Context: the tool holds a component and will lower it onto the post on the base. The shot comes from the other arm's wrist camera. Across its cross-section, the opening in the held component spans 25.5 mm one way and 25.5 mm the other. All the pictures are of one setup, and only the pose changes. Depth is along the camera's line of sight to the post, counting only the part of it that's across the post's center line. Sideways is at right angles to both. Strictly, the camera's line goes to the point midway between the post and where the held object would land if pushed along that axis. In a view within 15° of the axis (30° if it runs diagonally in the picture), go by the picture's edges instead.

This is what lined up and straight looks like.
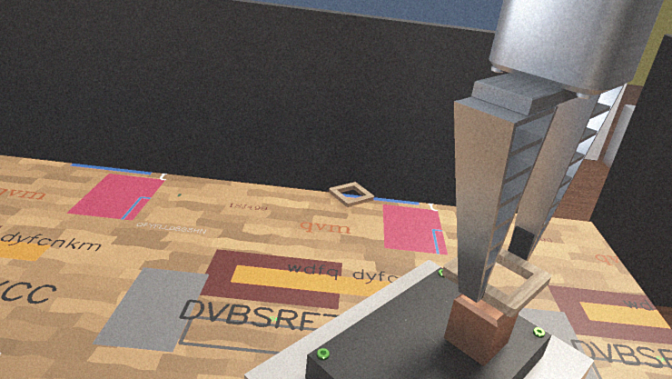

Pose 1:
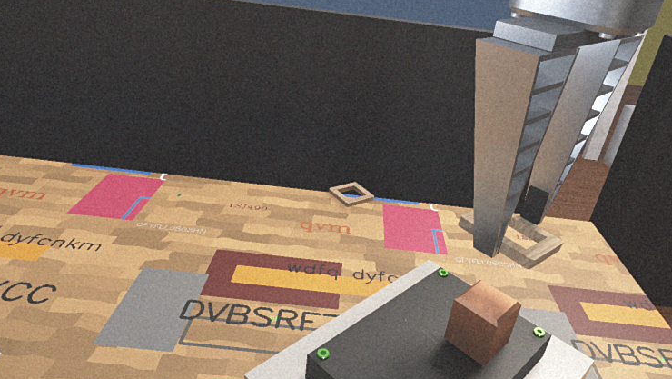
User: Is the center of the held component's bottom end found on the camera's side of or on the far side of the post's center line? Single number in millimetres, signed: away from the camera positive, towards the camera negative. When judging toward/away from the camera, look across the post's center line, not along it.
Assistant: 8.8
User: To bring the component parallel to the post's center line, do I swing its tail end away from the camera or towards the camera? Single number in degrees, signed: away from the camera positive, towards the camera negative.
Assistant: -7.4
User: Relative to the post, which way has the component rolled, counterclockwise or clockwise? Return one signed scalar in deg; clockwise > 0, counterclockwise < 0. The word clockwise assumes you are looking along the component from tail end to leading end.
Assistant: 0.0
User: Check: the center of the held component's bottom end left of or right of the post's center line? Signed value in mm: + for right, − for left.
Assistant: 0.3
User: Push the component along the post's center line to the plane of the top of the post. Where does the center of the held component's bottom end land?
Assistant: [492, 289]

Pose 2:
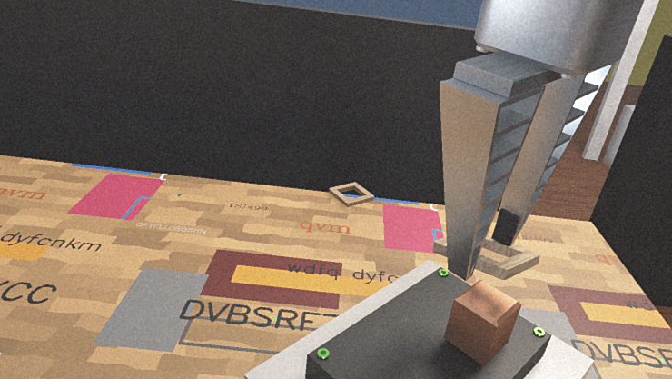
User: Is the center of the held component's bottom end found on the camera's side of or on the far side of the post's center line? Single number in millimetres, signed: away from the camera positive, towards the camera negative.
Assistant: 3.2
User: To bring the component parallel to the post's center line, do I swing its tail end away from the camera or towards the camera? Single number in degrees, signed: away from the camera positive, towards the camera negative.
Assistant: -14.8
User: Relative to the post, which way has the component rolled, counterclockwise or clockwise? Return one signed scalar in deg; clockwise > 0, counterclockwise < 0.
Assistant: 0.0
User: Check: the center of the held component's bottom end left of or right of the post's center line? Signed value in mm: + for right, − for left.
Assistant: -7.4
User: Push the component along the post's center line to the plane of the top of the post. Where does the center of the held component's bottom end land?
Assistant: [475, 290]

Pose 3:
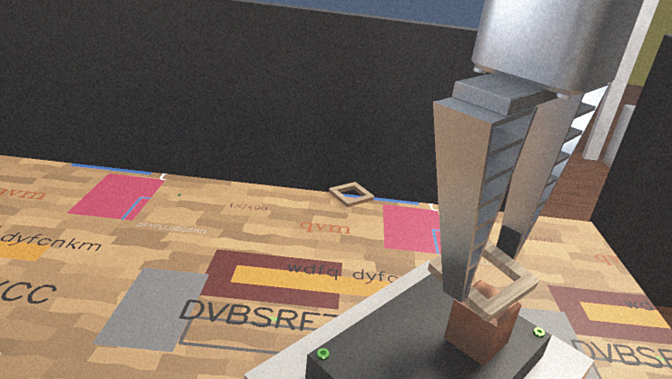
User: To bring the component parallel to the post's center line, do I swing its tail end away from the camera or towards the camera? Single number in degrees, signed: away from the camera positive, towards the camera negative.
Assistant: 7.4
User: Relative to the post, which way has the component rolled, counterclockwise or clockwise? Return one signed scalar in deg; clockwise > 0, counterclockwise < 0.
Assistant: 6.5
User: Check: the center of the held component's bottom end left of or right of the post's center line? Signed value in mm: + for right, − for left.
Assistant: -6.4
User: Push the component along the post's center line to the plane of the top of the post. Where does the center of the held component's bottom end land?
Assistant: [475, 296]

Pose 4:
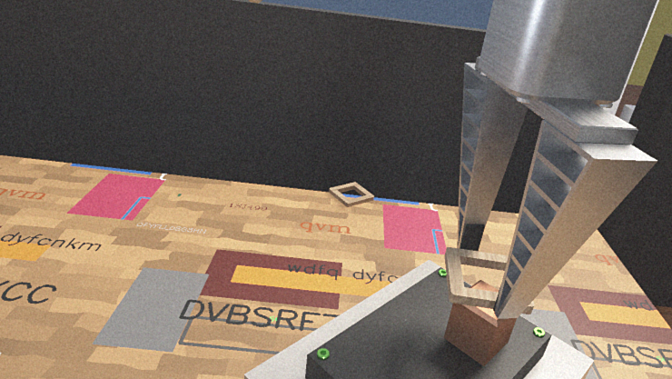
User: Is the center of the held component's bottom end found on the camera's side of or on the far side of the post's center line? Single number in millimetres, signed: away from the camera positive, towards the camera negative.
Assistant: 2.9
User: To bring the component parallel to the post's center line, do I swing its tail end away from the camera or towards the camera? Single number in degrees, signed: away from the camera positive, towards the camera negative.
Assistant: 0.0
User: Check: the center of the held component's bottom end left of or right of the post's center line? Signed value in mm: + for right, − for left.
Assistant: -4.2
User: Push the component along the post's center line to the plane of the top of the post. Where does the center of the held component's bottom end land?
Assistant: [481, 292]

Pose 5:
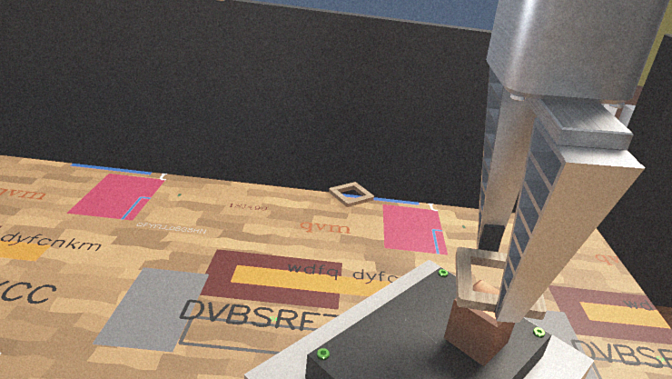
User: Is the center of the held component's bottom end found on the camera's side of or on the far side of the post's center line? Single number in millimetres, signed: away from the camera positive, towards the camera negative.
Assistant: -3.1
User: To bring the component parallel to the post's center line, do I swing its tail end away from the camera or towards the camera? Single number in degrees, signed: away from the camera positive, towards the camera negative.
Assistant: 3.7
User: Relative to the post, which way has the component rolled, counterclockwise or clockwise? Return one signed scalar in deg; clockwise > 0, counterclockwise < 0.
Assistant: -35.6
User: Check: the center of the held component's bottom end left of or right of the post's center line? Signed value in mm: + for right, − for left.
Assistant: 1.2
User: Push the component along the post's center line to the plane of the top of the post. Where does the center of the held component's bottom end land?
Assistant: [490, 303]
